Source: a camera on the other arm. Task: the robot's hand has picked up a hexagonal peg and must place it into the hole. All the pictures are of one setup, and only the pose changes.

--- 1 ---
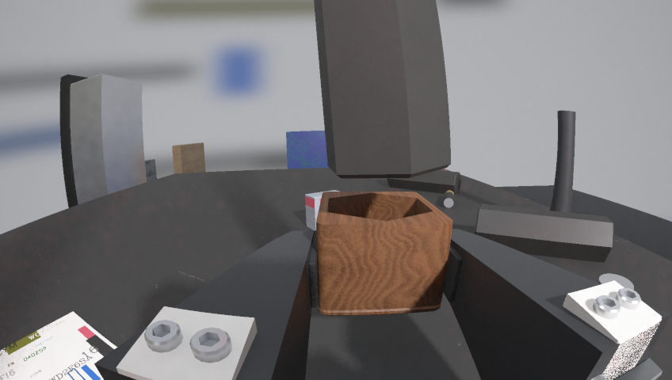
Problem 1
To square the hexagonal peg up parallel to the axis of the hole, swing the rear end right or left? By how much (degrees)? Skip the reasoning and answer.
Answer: 5° right
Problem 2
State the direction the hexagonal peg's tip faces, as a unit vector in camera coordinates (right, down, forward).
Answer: [0.08, 0.97, 0.21]
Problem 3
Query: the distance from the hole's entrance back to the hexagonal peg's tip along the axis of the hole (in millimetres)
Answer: 16.6

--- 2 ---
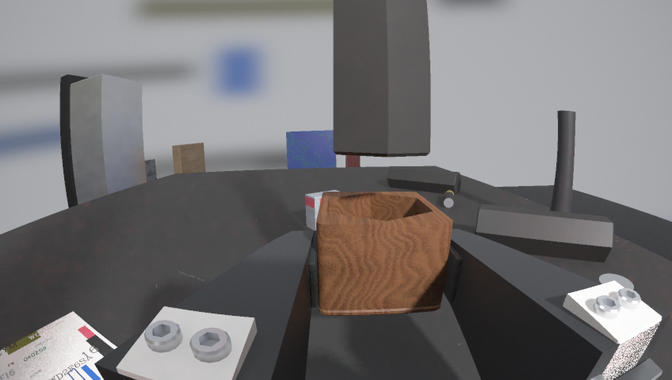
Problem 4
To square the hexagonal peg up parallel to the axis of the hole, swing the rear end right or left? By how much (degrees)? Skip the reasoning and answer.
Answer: 0°
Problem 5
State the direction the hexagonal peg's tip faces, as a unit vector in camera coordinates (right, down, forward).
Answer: [0.00, 0.98, 0.19]
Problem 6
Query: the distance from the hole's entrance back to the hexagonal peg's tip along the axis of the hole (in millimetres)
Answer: 19.9

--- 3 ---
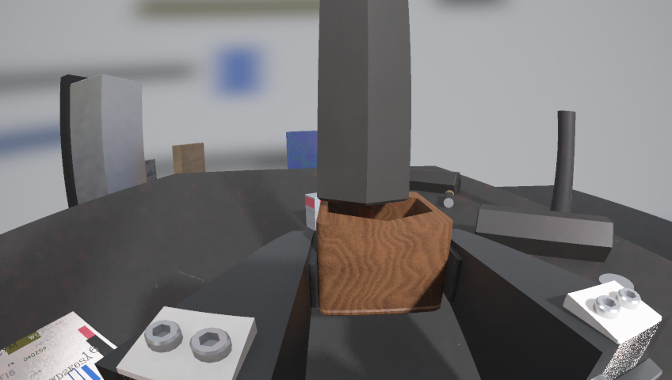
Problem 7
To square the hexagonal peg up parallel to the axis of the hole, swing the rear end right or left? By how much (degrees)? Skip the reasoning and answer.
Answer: 0°
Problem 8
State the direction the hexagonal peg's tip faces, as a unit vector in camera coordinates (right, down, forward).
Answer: [-0.01, 0.99, 0.16]
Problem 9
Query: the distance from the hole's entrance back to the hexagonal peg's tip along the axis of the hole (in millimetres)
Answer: 2.2

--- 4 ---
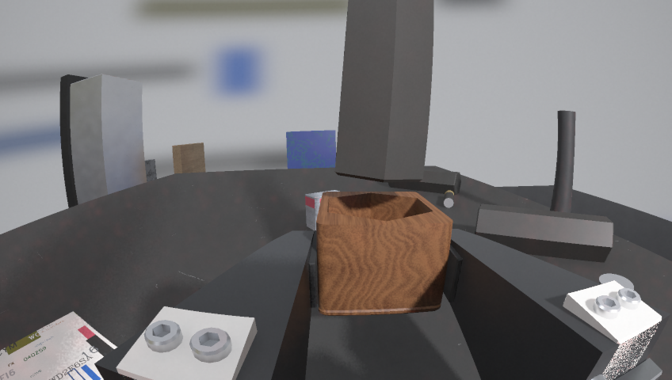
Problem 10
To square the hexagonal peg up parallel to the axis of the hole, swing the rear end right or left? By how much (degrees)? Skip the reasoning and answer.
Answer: 4° left
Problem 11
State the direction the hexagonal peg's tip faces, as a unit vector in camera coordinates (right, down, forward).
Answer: [-0.08, 0.98, 0.19]
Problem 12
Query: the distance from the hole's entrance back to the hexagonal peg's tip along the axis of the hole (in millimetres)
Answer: 10.2

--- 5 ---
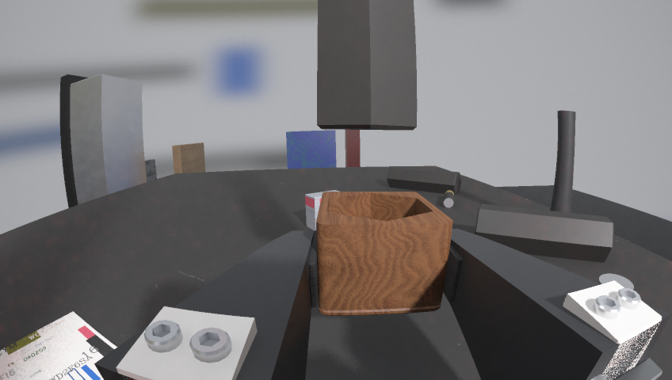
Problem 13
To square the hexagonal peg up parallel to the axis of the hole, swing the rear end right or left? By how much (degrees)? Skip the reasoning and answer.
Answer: 0°
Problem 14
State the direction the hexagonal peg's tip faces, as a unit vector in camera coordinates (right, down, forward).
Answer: [0.00, 0.98, 0.19]
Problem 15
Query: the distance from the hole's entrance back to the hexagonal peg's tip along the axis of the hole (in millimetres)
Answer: 28.8

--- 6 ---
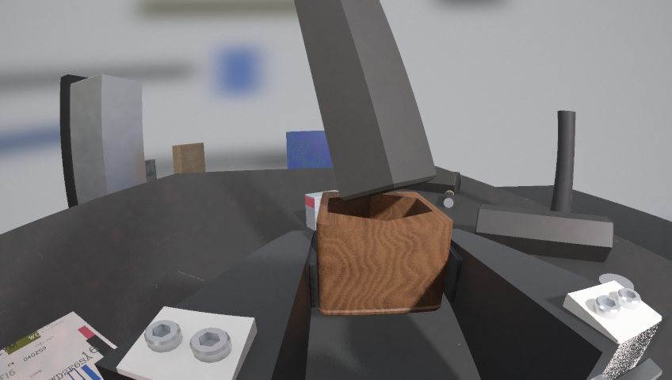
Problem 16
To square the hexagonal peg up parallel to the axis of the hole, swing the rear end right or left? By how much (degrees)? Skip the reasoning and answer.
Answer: 15° right
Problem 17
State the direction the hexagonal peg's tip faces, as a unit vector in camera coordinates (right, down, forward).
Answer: [0.22, 0.97, -0.07]
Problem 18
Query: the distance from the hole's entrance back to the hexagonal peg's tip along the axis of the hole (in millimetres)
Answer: 6.2

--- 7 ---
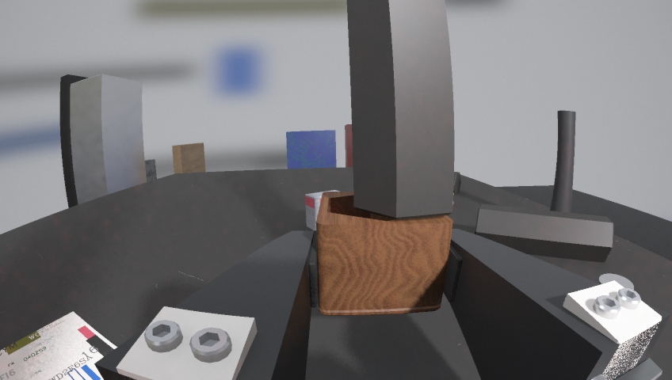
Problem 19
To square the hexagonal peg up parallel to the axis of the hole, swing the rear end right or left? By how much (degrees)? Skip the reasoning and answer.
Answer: 2° right
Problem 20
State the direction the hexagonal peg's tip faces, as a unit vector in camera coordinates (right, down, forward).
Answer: [0.03, 0.98, 0.18]
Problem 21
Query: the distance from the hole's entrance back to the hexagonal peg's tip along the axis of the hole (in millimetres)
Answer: 1.0

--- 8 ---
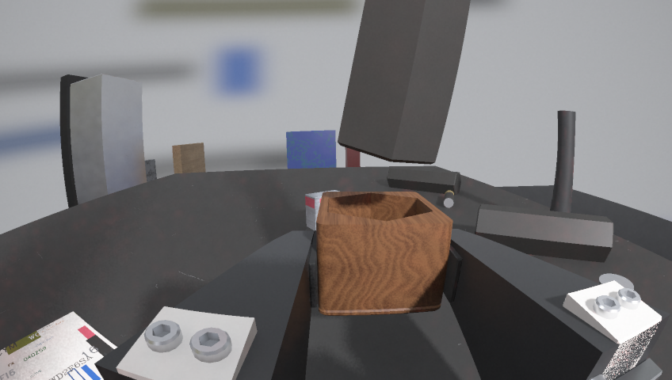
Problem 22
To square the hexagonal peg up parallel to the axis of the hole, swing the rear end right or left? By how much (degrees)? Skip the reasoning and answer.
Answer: 12° left
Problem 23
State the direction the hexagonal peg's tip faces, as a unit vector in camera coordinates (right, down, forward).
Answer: [-0.18, 0.92, 0.35]
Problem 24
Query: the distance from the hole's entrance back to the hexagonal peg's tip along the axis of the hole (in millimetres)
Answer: 21.6
